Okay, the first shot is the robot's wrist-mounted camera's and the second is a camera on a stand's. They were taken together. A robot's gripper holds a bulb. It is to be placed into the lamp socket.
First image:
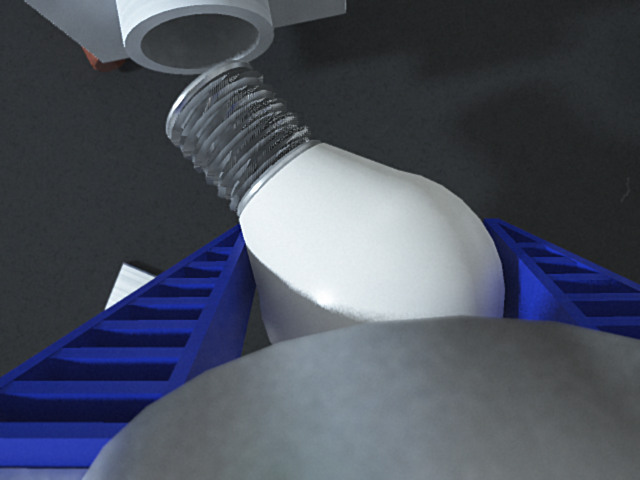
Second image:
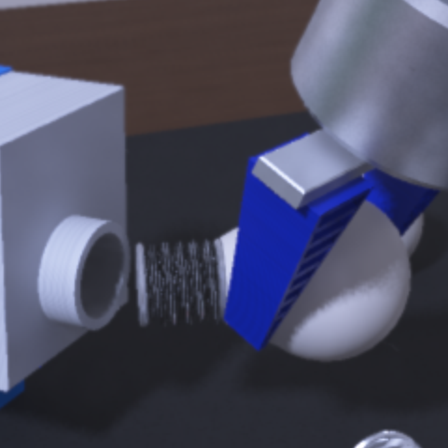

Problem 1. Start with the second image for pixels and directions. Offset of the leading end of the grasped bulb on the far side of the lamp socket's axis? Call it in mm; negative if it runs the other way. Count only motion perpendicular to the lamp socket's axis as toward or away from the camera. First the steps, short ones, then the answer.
The second image: leading end at (138, 285), lamp socket at (103, 275)
The first image: leading end at (208, 100), lamp socket at (201, 44)
Let g be the gap along the axis, d the offset away from the second image's camera, and s the offset downward in the second image
s ≈ 0.8 mm
In the second image it looks 11.0 mm out along the axis: 0.88 g + 0.48 d = 11.0
In the first image it looks -0.7 mm across the axis (right is positive): 0.97 d - 0.26 s = -0.7
Solving: g = 12.8 mm, d = -0.5 mm
So: -0.5
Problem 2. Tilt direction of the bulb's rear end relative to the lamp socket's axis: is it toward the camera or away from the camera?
Away
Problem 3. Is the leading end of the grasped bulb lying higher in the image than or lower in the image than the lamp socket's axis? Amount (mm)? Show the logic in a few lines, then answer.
Leading end at (138, 285), lamp socket at (103, 275)
Gap along the axis ≈ 12.8 mm
Pushed straight in, it lands at (101, 278)
Its miss has a component of 2.6 px down in the image
Scale that way ≈ 3.3 px/mm
Offset = 2.6 / 3.3 = 0.8 mm
So: Lower, 0.8 mm
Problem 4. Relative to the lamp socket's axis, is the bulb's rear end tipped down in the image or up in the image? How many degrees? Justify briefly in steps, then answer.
Leading end at (138, 285)
50 mm back along its center line: (301, 275)
If it were straight, that would be at (289, 316)
The difference has a component of 43.3 px up in the image
At about 3.41 px/mm, that's 43.3 / 3.41 = 12.7 mm
Its rear end leans asin(12.7 / 50) = 15° that way, so its leading end points down in the image
So: Up, 15°
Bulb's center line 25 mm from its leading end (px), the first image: (280, 180)
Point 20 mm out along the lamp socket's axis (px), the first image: (217, 129)
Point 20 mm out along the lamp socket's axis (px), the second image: (160, 287)
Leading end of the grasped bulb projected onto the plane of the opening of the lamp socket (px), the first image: (198, 46)
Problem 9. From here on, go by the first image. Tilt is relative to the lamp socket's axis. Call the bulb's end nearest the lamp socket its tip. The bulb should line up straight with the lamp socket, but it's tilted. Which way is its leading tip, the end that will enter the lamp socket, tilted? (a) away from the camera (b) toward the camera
a
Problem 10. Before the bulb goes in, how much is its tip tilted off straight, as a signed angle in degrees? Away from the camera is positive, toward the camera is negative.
+9°
